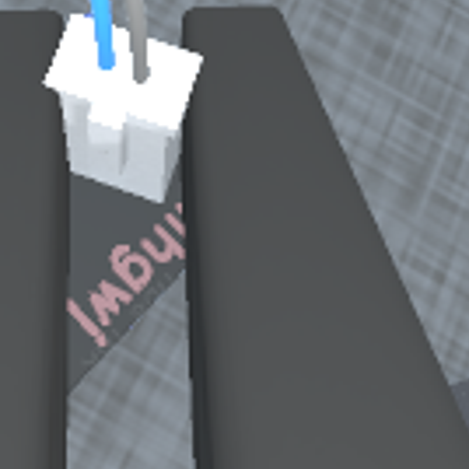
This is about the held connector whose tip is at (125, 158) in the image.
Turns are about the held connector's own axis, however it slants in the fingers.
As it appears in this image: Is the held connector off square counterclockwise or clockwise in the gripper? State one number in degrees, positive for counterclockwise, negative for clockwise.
-21

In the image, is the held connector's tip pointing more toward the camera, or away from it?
Away

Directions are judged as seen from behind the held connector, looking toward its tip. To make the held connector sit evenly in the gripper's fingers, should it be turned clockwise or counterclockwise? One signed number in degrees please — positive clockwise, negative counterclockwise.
-21

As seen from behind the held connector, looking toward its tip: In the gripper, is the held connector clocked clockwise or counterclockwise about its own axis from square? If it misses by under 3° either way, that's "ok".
Clockwise

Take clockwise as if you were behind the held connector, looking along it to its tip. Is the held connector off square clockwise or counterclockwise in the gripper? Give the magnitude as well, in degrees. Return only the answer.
Clockwise, 21°
